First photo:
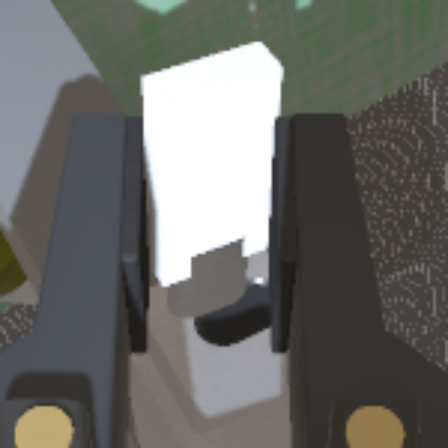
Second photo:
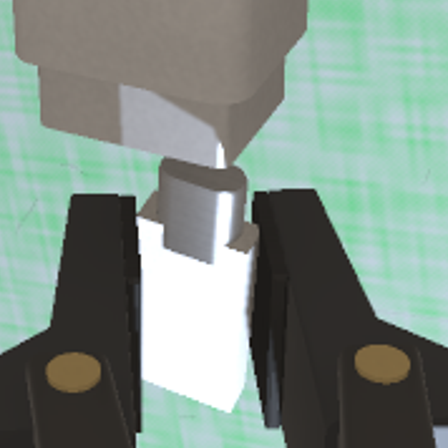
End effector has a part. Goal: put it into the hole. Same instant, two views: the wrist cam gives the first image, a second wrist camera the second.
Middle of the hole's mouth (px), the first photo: (240, 311)
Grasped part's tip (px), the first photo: (205, 295)
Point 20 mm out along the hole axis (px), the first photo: (240, 208)
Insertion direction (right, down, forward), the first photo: [0.02, 0.60, 0.80]
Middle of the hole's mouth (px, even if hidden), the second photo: (163, 110)
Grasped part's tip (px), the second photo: (203, 170)
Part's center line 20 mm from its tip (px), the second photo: (192, 310)
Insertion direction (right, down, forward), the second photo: [-0.02, -0.90, -0.44]
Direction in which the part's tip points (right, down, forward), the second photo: [0.03, -0.81, -0.58]
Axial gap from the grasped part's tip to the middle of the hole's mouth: 6.2 mm
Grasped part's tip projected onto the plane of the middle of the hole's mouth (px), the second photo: (203, 117)
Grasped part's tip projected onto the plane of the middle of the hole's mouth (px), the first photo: (206, 324)
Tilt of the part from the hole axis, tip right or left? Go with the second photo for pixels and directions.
Right
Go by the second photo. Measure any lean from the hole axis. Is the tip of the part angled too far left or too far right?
Too far right
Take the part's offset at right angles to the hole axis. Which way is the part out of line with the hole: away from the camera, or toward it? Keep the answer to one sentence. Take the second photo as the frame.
It is out of line toward the camera.
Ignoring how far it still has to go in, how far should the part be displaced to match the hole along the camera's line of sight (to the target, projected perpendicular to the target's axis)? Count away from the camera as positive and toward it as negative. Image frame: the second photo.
+1.4 mm
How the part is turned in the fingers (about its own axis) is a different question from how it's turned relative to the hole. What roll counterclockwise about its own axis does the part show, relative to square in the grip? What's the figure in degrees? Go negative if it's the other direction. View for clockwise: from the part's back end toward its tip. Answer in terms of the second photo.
28
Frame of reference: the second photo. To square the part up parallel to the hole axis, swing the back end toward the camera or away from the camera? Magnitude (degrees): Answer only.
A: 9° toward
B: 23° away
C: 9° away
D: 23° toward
A
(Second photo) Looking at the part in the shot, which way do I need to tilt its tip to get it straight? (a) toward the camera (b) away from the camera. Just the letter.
b
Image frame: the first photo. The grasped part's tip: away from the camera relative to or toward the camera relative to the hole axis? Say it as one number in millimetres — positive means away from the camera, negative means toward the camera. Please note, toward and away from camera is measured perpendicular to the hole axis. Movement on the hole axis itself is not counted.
-1.6
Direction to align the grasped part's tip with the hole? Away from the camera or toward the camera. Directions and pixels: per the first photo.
Away
